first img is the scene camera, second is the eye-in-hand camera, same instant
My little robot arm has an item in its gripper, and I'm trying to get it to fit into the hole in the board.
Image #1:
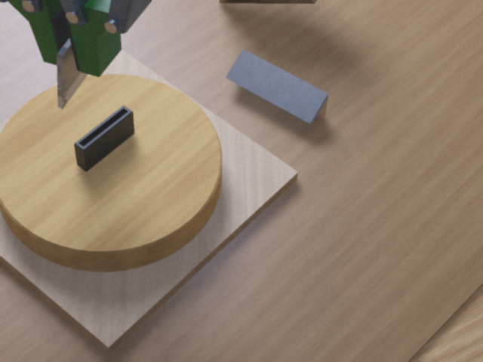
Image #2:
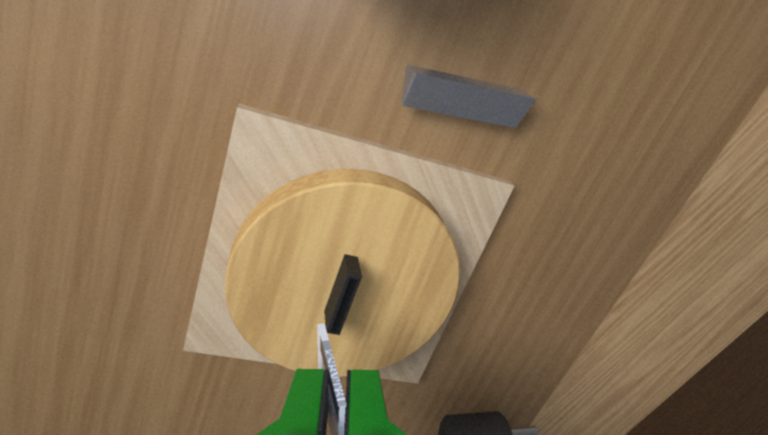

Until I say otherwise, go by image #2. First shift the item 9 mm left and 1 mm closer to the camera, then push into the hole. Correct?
No. That move goes the wrong way. Swing the item's rear end 7 degrees left and 3 degrees closer to the camera, pivoting on its leading end. Twist it 16 degrees clockwise, as seen from its rear end. Move the item 9 mm right and 1 mm closer to the camera. Then guide it straight in.
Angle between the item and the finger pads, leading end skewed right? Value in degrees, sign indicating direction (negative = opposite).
-15
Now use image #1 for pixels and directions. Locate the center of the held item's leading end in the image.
(76,86)
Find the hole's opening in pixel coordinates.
(103,127)
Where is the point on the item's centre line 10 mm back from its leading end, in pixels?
(76,70)
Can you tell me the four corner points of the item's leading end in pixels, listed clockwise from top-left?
(89,63), (94,65), (62,109), (57,107)
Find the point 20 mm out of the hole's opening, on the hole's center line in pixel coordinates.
(100,93)
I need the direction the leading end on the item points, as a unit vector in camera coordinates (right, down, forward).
[-0.14, 0.51, 0.85]
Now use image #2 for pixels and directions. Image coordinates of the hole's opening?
(343,306)
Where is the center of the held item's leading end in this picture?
(320,351)
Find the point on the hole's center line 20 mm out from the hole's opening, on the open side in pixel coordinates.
(348,344)
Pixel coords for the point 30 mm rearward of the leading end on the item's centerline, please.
(340,428)
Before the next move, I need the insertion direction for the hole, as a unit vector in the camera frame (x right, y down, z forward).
[-0.16, -0.46, 0.87]
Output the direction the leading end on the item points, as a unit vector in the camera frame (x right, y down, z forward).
[-0.28, -0.50, 0.82]
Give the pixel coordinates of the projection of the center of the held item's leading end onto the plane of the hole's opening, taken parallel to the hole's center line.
(318,311)
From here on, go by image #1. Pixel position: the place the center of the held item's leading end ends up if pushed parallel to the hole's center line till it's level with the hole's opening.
(81,121)
